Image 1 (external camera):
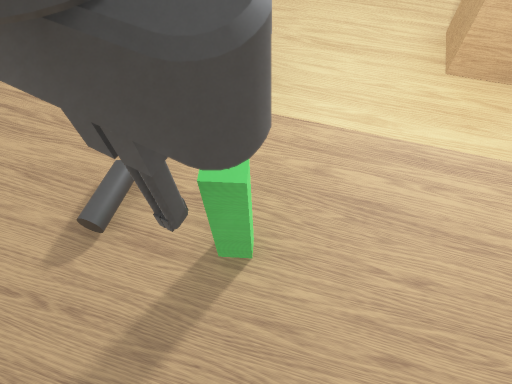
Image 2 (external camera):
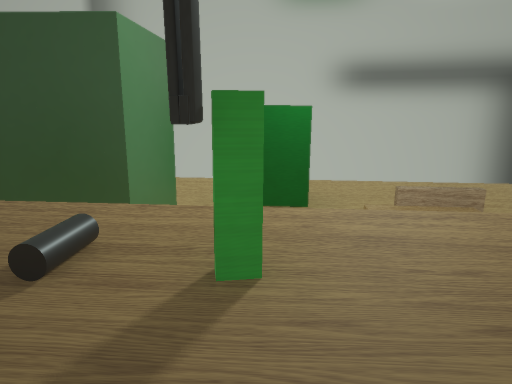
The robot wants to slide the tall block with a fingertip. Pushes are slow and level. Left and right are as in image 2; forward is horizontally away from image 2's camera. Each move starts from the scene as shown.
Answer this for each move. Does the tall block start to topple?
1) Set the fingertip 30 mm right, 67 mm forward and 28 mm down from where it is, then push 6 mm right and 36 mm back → Yes
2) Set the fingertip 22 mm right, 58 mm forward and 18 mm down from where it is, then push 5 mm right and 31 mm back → Yes
